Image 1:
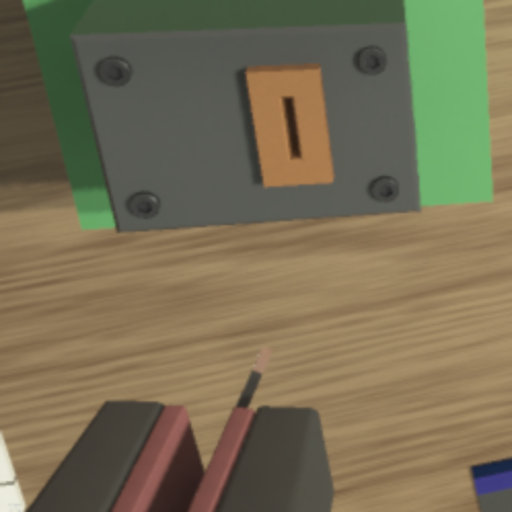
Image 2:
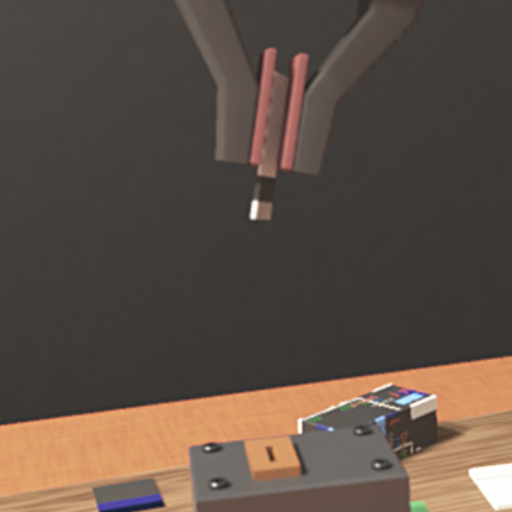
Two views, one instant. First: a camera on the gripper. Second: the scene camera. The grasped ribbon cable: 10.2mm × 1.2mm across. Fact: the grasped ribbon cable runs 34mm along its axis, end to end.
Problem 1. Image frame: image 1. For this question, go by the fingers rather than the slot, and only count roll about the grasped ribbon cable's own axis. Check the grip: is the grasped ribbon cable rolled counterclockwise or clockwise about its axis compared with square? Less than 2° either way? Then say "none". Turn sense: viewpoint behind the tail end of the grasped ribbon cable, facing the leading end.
Clockwise
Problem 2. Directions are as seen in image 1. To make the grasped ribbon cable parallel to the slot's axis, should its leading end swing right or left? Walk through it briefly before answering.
Leading end at (255, 375)
10 mm back along its center line: (228, 437)
If it were straight, that would be at (246, 428)
The difference has a component of 16.6 px left
At about 9.43 px/mm, that's 16.6 / 9.43 = 1.8 mm
Its tail end leans asin(1.8 / 10) = 10° that way, so its leading end points right
Answer: Left
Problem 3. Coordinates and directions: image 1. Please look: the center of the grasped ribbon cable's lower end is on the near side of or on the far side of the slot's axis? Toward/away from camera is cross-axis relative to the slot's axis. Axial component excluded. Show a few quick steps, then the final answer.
Image 1: leading end at (255, 375), slot at (291, 129)
Image 2: leading end at (260, 219), slot at (271, 452)
Let g be the gap along the axis, d the offset away from image 1's camera, and s the offset to the right in image 1
s ≈ 0.5 mm
In image 1 it looks 29.9 mm out along the axis: 0.42 g + 0.91 d = 29.9
In image 2 it looks 53.6 mm out along the axis: 0.93 g + 0.36 d + 0.06 s = 53.6
Solving: g = 54.6 mm, d = 7.6 mm
Answer: Far side
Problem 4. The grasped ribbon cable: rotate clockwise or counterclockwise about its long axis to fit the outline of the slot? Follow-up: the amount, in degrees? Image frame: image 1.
26° counterclockwise
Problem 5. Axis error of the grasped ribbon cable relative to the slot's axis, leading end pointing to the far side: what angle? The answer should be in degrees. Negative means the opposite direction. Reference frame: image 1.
-11
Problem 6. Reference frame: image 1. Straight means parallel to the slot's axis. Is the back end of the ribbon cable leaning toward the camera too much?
No
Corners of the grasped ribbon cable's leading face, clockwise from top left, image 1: (262, 346), (272, 350), (247, 403), (238, 399)
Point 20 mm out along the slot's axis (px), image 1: (281, 186)
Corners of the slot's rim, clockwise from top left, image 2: (265, 445), (272, 444), (278, 460), (270, 461)
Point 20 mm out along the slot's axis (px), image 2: (266, 371)
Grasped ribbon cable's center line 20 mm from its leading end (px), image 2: (272, 133)
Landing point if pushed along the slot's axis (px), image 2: (274, 440)
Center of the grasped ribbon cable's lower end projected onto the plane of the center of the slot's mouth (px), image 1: (287, 173)
